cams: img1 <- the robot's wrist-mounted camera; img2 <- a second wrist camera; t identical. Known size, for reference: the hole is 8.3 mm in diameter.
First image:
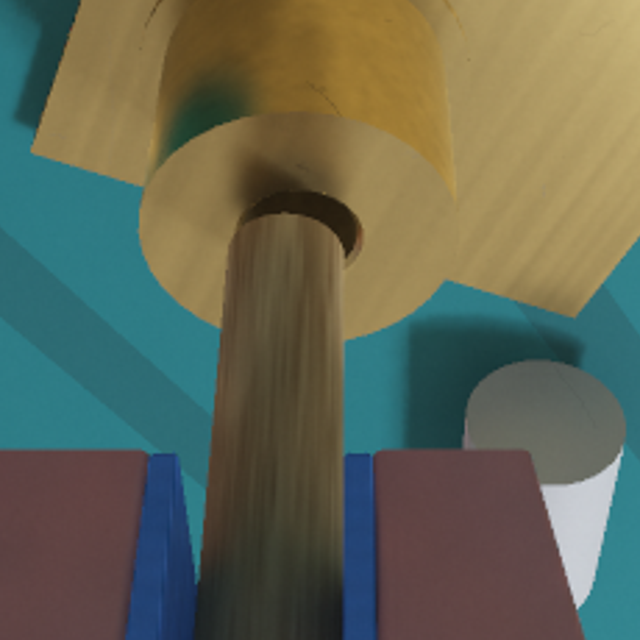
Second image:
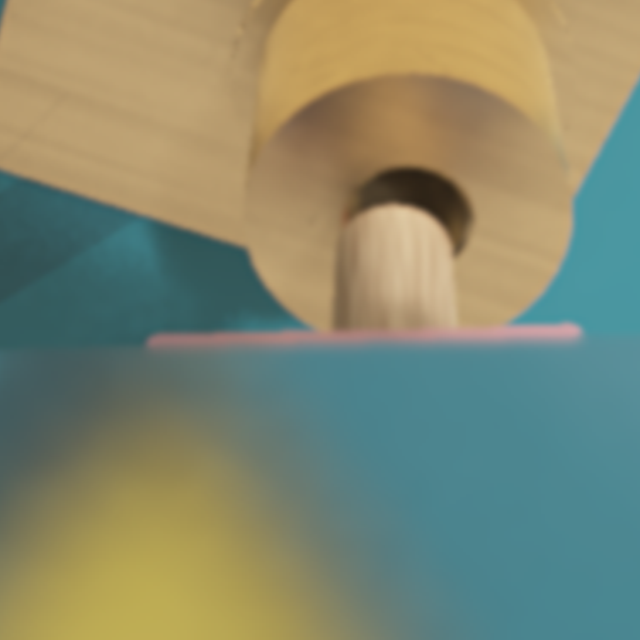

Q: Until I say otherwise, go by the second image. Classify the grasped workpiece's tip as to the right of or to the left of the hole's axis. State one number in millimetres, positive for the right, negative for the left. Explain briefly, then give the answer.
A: Tip at (392, 247), hole at (408, 221)
Gap along the axis ≈ 1.9 mm
Pushed straight in, it lands at (392, 232)
Its miss has a component of 16.2 px to the left
Scale that way ≈ 14.35 px/mm
Offset = 16.2 / 14.35 = 1.1 mm
So: -1.1
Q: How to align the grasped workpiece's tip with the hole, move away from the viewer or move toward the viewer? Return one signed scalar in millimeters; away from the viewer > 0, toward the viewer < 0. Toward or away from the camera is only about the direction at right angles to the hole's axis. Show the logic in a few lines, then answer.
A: The second image: tip at (392, 247), hole at (408, 221)
The first image: tip at (286, 244), hole at (299, 237)
Let g be the gap along the axis, d the offset away from the second image's camera, and s the offset to the right in the second image
s ≈ -1.1 mm
In the second image it looks 1.7 mm out along the axis: 0.54 g + 0.84 d + 0.01 s = 1.7
In the first image it looks 0.5 mm out along the axis: 0.69 g + 0.04 d + 0.72 s = 0.5
Solving: g = 1.8 mm, d = 0.9 mm
So: -0.9
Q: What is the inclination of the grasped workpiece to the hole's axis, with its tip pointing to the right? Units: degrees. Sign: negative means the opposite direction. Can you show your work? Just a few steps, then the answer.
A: Tip at (392, 247)
10 mm back along its center line: (394, 334)
If it were straight, that would be at (394, 334)
The difference has a component of 0.0 px to the right
At about 15.58 px/mm, that's 0.0 / 15.58 = 0.0 mm
Its tail end leans asin(0.0 / 10) = 0° that way
So: 0
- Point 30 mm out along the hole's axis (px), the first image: (286, 611)
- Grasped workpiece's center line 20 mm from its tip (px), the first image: (275, 479)
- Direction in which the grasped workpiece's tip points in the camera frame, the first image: [0.00, -0.70, 0.72]
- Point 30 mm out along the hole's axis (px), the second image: (418, 520)
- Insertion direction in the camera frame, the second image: [-0.02, -0.65, 0.76]
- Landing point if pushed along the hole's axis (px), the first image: (287, 226)
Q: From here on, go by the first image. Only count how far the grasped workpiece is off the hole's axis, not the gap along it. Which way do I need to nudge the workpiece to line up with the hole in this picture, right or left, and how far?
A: Right, 0.9 mm
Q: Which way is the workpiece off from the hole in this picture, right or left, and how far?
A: Left, 0.9 mm
